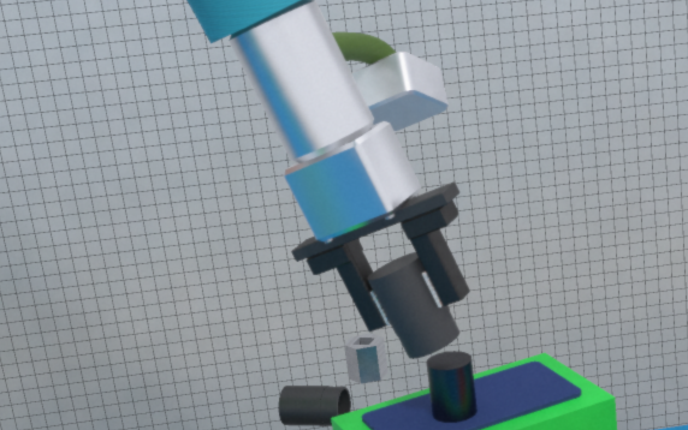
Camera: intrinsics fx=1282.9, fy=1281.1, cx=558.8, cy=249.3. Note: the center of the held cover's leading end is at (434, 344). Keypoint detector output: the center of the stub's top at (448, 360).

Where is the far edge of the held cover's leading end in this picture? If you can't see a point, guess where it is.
(434, 336)
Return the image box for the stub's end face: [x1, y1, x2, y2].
[426, 351, 471, 369]
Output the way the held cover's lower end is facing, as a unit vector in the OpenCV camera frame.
[0.41, 0.88, 0.22]
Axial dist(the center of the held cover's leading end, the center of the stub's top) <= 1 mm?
No
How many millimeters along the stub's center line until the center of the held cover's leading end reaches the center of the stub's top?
9 mm
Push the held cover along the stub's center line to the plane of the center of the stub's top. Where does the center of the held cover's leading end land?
(436, 362)
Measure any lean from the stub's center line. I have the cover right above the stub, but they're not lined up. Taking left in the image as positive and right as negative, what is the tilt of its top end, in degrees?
19°
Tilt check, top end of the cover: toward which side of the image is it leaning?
Left
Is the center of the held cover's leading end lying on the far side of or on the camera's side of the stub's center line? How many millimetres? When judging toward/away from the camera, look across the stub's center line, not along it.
1 mm to the camera's side
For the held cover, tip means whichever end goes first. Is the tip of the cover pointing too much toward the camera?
Yes
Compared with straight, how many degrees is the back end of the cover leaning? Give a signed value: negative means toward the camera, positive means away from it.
+8°
